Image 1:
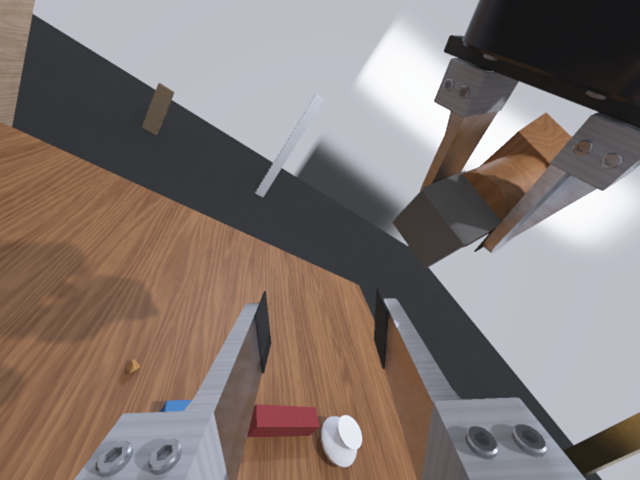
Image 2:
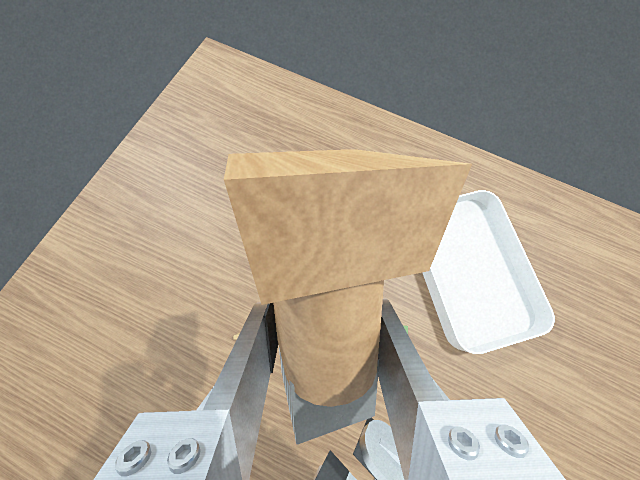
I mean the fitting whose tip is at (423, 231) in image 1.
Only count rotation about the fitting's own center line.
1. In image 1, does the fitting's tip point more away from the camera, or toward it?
Toward
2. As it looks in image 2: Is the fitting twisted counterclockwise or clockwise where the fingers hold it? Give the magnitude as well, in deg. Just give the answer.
17° counterclockwise
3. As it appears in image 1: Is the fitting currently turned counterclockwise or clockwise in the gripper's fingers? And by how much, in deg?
17° clockwise
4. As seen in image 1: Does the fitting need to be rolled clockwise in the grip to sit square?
No
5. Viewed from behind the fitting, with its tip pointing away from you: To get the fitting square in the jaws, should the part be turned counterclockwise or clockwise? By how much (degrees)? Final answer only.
17° clockwise
